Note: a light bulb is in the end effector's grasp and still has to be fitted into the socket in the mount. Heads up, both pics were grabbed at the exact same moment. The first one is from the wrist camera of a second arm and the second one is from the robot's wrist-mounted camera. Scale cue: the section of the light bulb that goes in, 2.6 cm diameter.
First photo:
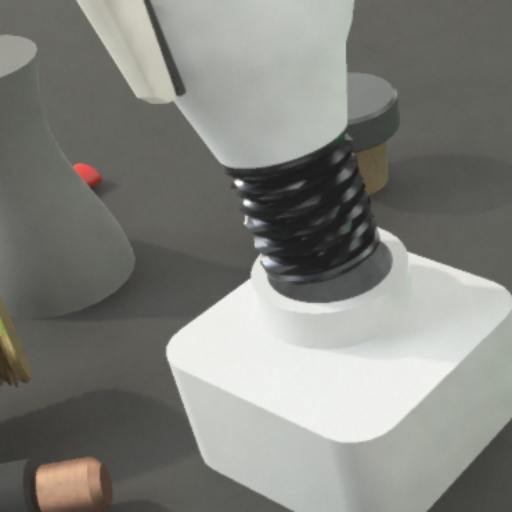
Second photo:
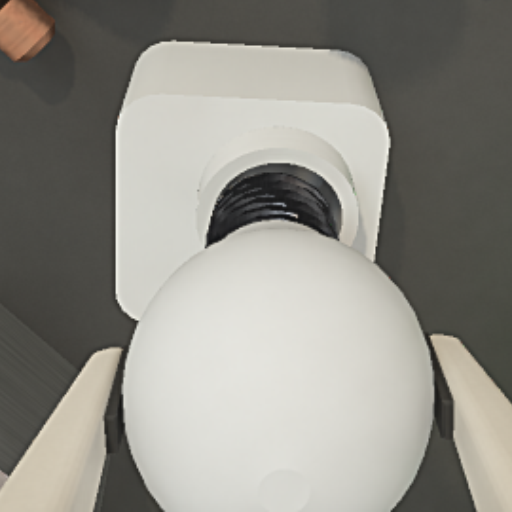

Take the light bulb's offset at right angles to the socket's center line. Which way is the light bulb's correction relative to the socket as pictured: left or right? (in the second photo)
Right
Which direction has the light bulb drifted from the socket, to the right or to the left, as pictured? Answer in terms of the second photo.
It has drifted to the left.
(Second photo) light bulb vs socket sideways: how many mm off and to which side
1.4 mm, left
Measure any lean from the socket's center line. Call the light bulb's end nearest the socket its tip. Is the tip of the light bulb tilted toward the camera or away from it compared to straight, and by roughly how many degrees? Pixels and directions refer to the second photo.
Away from the camera, 10°
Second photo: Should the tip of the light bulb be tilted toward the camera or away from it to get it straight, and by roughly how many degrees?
Toward the camera, 10°
